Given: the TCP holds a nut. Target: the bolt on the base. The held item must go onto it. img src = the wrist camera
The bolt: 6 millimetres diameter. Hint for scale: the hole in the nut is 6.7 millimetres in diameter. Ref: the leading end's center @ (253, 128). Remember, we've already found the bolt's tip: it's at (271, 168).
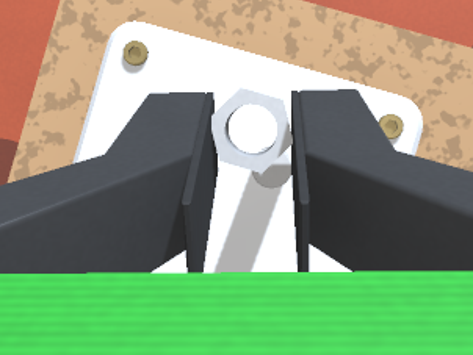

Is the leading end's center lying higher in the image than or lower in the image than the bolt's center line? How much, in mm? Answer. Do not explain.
Higher, 6 mm
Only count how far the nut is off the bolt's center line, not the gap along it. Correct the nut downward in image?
Yes
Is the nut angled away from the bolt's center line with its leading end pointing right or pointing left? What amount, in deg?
Right, 1°
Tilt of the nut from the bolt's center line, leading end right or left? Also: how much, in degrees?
Right, 1°
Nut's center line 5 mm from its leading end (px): (251, 130)
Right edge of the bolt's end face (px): (292, 168)
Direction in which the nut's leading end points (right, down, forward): [0.06, -0.05, 1.00]
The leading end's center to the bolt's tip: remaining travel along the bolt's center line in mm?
Hard to tell when looking along the axis: roughly 0 to 9 mm. A side view would settle it.
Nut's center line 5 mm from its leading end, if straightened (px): (251, 128)
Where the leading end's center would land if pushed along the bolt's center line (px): (254, 128)
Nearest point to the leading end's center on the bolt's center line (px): (271, 170)
